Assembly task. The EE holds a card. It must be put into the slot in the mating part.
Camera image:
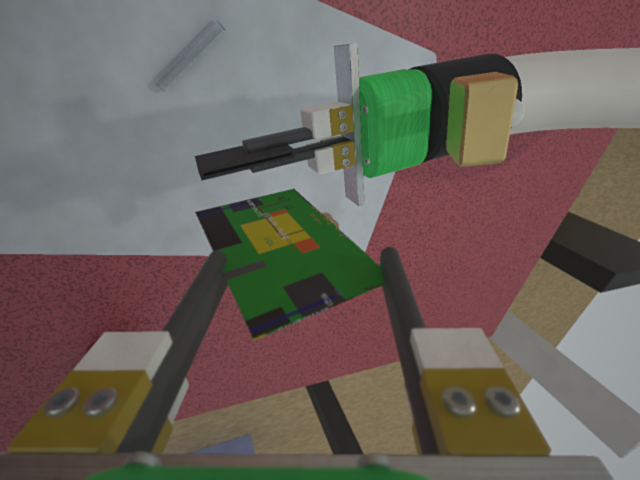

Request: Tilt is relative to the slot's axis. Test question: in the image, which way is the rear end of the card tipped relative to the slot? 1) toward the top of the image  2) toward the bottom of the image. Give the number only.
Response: 2
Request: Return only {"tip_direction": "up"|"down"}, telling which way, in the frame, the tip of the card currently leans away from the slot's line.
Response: {"tip_direction": "up"}
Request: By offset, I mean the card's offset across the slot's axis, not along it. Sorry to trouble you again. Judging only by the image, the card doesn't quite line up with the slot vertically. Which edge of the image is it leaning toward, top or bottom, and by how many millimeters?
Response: Bottom, 9.4 mm
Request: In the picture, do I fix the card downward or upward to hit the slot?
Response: Fix it upward in the picture.
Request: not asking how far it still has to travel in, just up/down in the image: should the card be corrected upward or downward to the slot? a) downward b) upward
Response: b
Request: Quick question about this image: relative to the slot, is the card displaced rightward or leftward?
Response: It's displaced leftward.
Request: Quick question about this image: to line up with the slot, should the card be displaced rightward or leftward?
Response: It should be displaced rightward.
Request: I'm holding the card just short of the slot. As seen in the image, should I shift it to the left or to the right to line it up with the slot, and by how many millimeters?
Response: To the right, 8.5 mm
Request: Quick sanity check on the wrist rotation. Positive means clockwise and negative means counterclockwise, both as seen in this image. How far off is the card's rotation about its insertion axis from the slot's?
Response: 5°
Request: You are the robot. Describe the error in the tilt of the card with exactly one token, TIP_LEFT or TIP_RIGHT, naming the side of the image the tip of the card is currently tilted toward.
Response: TIP_LEFT
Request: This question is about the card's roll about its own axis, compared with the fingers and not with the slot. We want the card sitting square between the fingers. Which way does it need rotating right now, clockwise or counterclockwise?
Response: It needs rotating counterclockwise, by 3°.
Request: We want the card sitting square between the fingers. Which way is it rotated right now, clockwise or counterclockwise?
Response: Right now it's rotated clockwise, by 3°.
